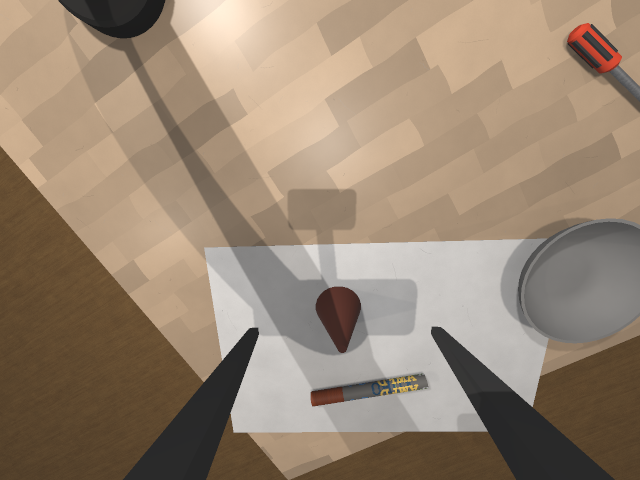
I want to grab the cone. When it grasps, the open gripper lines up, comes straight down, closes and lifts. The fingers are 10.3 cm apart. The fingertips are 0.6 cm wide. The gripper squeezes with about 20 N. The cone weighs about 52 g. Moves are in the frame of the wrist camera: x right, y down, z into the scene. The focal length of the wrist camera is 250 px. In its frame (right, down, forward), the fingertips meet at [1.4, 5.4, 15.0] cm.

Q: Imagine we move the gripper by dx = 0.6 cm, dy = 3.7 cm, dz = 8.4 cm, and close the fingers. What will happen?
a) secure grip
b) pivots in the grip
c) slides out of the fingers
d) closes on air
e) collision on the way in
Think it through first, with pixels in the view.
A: Open fingertips: [286, 337] and [397, 337]
Their height above the table: 5.4 cm
Way in: clear.
The fingers overlap it by 1.7 cm from their tips.
Width at the pads: 1.7 cm
Once gripped, the pads press on it about 15° from head-on.
Weight: about 52 g
Center of mass: [339, 317], 0.0 cm horizontally from the middle of where it's gripped
The pads can hold that.
Answer: a

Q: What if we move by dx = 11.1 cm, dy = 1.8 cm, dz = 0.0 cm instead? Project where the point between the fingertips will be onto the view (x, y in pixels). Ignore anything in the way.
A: [529, 360]

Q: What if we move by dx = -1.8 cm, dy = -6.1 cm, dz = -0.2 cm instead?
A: [314, 228]

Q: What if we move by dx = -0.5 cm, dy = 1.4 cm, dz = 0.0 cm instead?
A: [335, 353]

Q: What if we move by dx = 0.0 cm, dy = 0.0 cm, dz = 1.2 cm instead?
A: [342, 323]
